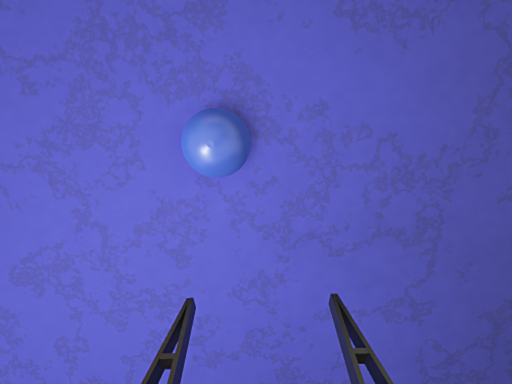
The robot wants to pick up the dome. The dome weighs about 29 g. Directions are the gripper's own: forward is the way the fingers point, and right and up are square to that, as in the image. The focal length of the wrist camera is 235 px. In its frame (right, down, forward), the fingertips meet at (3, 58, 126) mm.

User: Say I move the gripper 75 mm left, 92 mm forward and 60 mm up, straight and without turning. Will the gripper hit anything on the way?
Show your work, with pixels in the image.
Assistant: Path of the gripper's tip: (261, 300) to (154, 139)
Height above the table: 90 mm to 24 mm
After 123 mm, a finger hits the dome at (211, 152).
Answer: Yes.
